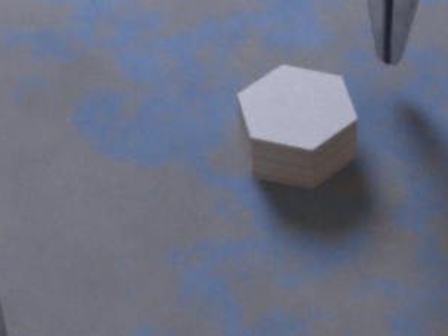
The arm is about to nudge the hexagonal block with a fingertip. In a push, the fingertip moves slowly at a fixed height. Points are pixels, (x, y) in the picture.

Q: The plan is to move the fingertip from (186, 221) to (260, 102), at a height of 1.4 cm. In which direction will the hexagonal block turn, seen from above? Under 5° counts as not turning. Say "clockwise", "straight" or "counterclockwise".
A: clockwise
